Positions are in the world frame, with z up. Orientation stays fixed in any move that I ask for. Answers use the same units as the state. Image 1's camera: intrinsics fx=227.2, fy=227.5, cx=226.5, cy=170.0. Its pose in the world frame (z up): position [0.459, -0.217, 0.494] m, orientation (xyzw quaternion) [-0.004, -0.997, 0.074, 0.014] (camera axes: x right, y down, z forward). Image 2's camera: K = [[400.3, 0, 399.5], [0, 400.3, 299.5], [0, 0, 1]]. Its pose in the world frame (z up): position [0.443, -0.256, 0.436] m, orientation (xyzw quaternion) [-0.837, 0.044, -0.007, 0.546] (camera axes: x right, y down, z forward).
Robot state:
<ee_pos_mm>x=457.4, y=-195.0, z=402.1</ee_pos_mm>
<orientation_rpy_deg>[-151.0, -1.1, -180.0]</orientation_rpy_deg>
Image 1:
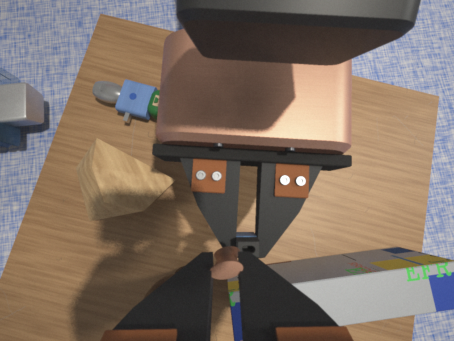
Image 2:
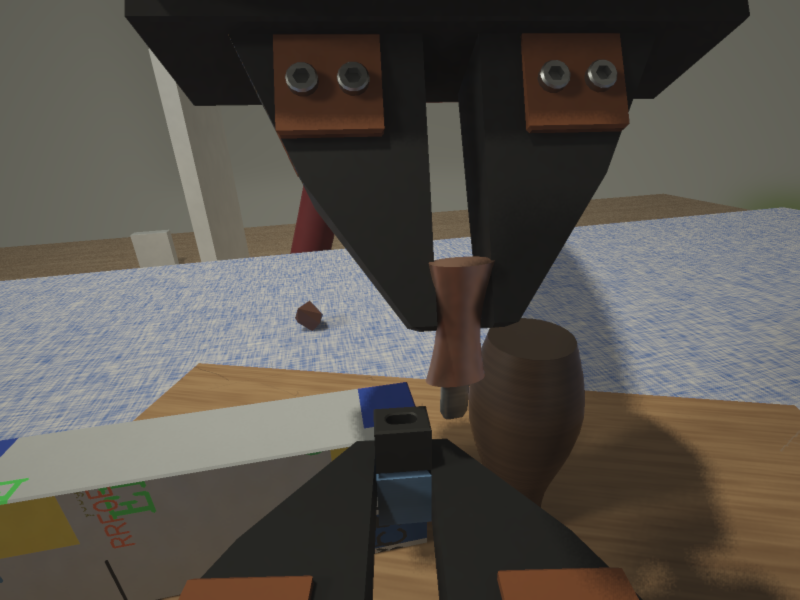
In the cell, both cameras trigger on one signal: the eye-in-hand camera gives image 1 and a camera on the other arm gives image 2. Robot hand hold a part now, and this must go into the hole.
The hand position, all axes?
x=457.4, y=-195.0, z=402.1
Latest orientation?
[-151.0, -1.1, -180.0]
